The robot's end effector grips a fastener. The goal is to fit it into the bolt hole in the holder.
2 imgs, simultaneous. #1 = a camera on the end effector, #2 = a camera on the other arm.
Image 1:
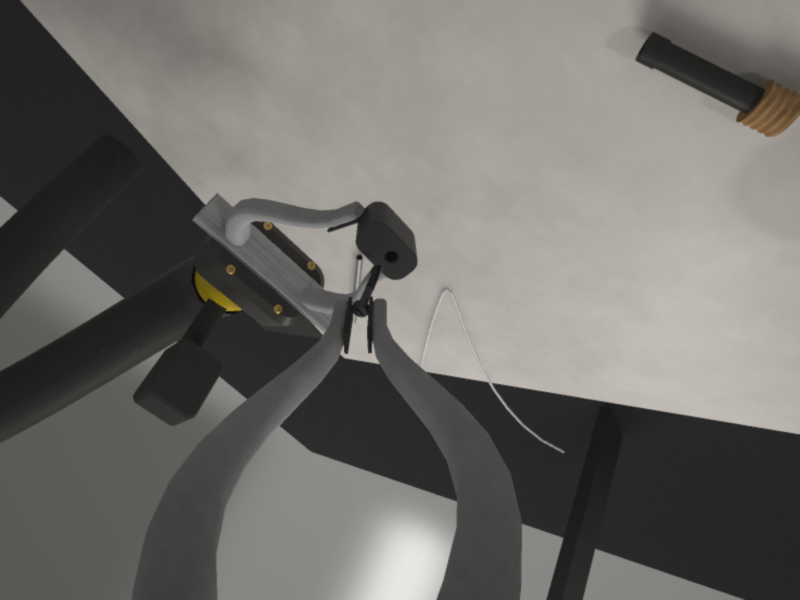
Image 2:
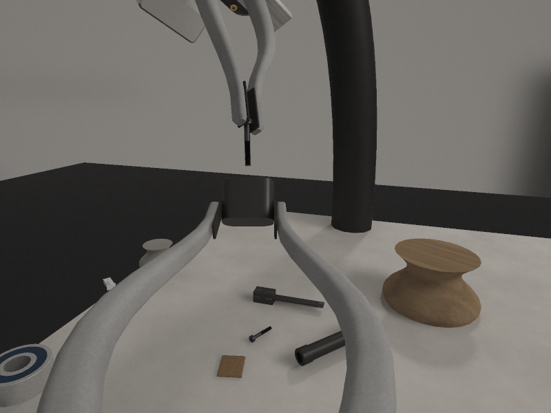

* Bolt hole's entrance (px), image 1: (391, 257)
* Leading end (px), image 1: (378, 267)
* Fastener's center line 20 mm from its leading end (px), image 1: (361, 306)
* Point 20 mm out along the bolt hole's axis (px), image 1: (392, 285)
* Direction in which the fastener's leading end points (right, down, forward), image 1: [0.25, -0.67, 0.70]
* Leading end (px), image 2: (247, 165)
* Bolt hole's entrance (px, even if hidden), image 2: (253, 182)
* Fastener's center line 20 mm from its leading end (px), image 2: (246, 124)
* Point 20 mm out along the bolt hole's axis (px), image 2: (254, 146)
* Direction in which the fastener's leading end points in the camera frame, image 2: [0.03, 1.00, 0.00]
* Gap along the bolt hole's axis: 7.5 mm
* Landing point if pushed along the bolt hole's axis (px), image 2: (247, 179)
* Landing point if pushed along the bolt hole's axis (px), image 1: (379, 257)
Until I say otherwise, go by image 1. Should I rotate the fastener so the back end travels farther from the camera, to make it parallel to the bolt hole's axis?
No
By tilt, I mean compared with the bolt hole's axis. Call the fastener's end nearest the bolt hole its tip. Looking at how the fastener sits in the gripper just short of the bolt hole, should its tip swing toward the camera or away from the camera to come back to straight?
Its tip should swing 12° away from the camera.
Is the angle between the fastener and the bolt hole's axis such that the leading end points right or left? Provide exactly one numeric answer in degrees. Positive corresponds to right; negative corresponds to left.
15
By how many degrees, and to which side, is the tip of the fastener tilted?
15° to the right
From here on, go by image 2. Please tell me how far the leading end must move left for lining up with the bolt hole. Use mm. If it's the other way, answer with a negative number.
-3.0
